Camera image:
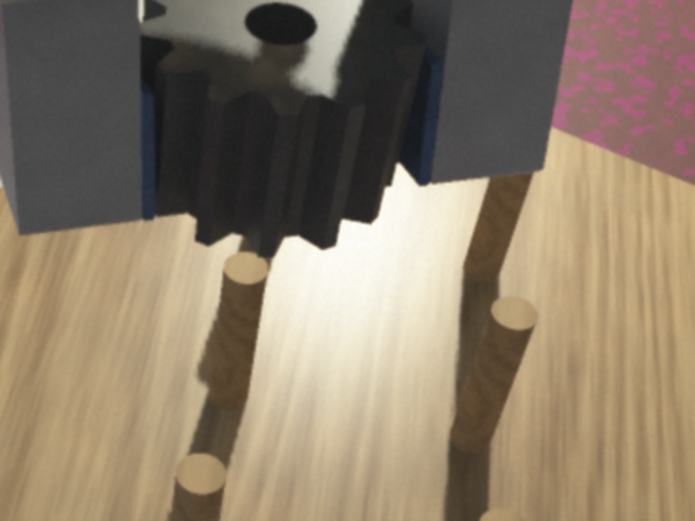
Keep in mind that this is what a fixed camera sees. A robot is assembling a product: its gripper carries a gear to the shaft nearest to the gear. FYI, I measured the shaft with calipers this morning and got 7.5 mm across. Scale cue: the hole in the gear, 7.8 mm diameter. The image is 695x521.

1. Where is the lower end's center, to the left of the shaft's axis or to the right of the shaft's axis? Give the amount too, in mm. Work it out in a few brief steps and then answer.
Lower end at (260, 166), shaft at (200, 473)
Gap along the axis ≈ 56.0 mm
Pushed straight on, it lands at (219, 460)
Its miss has a component of 16.4 px to the right
Scale that way ≈ 6.8 px/mm
Offset = 16.4 / 6.8 = 2.4 mm
Answer: right, 2.4 mm
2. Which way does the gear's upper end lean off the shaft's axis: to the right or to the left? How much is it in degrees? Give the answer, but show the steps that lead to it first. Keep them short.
Lower end at (260, 166)
10 mm back along its center line: (270, 97)
If it were straight, that would be at (270, 97)
The difference has a component of 0.2 px to the left
At about 8.99 px/mm, that's 0.2 / 8.99 = 0.0 mm
Its upper end leans asin(0.0 / 10) = 0° that way
Answer: 0 degrees
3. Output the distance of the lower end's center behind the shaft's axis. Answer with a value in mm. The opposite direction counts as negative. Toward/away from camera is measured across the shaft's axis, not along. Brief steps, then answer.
Lower end at (260, 166), shaft at (200, 473)
Gap along the axis ≈ 56.0 mm
Pushed straight on, it lands at (219, 460)
Its miss has a component of 15.6 px away from the viewer
Scale that way ≈ 5.34 px/mm
Offset = 15.6 / 5.34 = 2.9 mm
Answer: +2.9
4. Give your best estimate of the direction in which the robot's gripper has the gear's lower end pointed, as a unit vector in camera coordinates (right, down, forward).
[-0.02, 0.63, 0.78]
